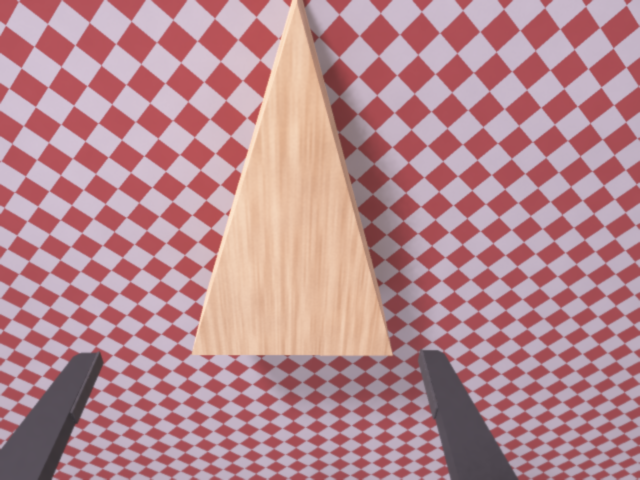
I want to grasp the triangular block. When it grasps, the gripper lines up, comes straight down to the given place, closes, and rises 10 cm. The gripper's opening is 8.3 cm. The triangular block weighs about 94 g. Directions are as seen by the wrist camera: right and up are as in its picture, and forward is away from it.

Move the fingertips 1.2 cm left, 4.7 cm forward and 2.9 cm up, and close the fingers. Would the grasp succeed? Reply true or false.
false
